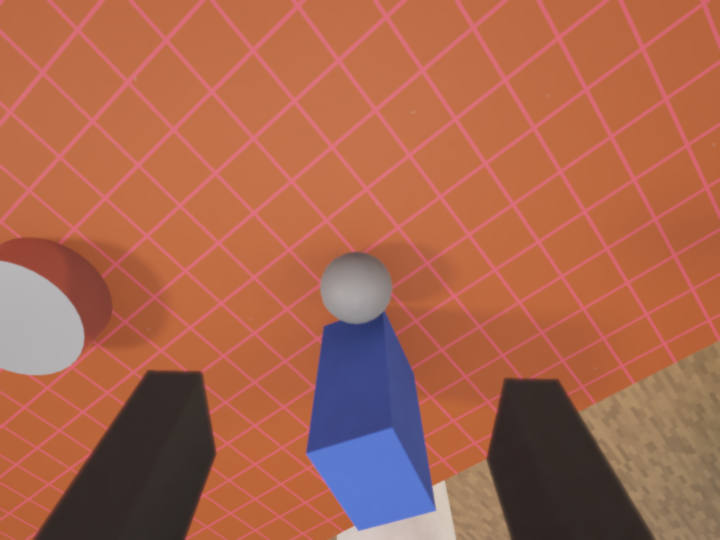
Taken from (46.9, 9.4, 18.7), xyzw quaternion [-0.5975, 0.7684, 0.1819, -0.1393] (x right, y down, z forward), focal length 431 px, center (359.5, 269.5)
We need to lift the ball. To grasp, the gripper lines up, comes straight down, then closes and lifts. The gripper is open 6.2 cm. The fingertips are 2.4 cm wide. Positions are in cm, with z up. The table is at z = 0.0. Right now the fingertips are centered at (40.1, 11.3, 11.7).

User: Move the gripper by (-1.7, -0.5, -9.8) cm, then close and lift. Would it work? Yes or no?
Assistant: Yes

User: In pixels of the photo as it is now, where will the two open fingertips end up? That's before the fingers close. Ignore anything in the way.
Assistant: (307, 272) and (449, 275)

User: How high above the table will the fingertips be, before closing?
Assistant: 1.8 cm
